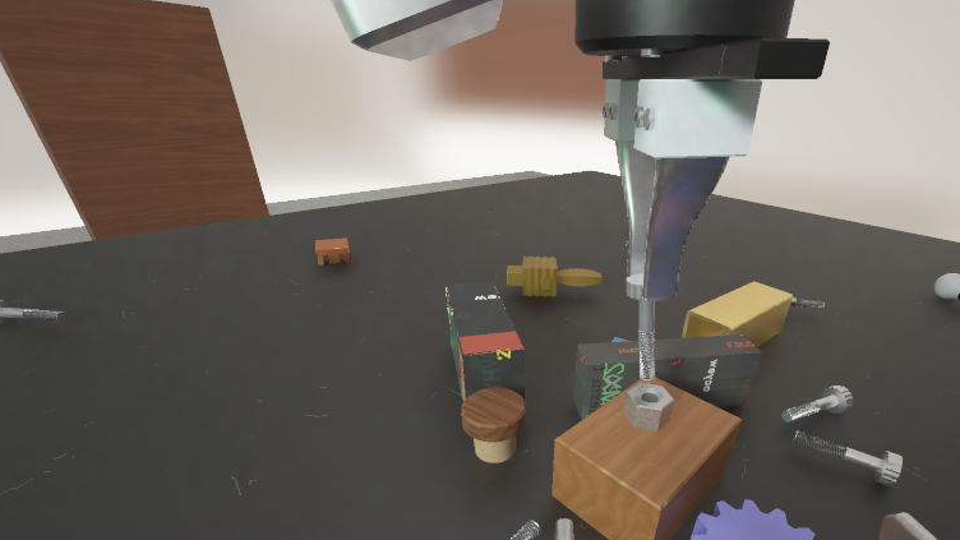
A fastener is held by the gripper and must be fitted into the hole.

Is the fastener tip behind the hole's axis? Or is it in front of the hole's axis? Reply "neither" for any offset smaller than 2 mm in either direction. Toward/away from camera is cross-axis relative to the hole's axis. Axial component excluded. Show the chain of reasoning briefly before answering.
Leading end at (647, 376), hole at (650, 395)
Gap along the axis ≈ 3.1 mm
Pushed straight in, it lands at (645, 383)
Its miss has a component of 10.8 px away from the viewer
Scale that way ≈ 1.45 px/mm
Offset = 10.8 / 1.45 = 7.4 mm
Answer: Behind
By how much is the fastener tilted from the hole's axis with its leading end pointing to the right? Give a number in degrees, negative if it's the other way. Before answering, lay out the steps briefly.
Leading end at (647, 376)
30 mm back along its center line: (646, 306)
If it were straight, that would be at (659, 308)
The difference has a component of 12.9 px to the left
At about 2.79 px/mm, that's 12.9 / 2.79 = 4.6 mm
Its top leans asin(4.6 / 30) = 9° that way, so its leading end points to the right
Answer: +9
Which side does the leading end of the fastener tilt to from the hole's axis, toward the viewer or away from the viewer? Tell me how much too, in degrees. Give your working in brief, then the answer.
Leading end at (647, 376)
30 mm back along its center line: (646, 306)
If it were straight, that would be at (659, 308)
The difference has a component of 1.2 px away from the viewer
At about 1.15 px/mm, that's 1.2 / 1.15 = 1.0 mm
Its top leans asin(1.0 / 30) = 2° that way, so its leading end points toward the viewer
Answer: 2 degrees toward
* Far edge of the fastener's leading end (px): (647, 373)
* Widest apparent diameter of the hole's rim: 18 px
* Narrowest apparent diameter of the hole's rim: 10 px
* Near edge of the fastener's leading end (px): (646, 380)
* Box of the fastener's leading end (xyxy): [639, 373, 654, 380]
